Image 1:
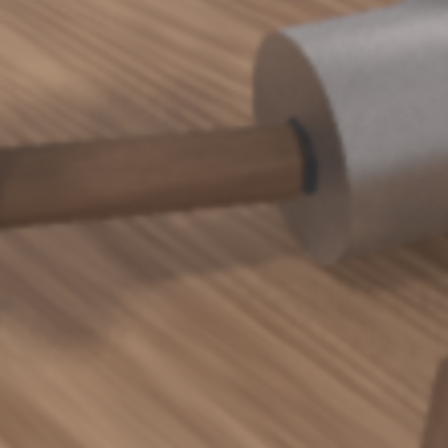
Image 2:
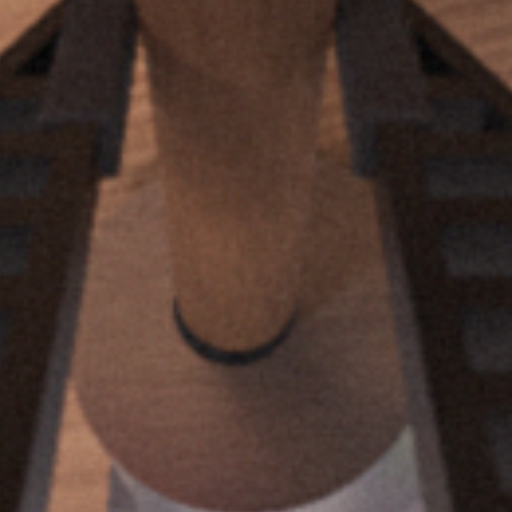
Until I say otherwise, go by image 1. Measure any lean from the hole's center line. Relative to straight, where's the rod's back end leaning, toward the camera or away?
It's leaning away from the camera.

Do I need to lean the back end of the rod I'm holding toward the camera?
Yes.

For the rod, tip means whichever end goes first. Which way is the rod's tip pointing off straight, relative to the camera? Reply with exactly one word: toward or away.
toward

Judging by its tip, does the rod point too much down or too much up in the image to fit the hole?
down

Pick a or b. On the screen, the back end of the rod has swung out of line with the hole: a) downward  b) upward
b

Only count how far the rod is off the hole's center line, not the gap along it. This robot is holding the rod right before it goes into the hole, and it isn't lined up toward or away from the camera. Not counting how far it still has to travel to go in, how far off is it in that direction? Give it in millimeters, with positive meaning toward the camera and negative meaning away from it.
-1.0 mm

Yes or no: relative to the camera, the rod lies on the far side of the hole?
Yes
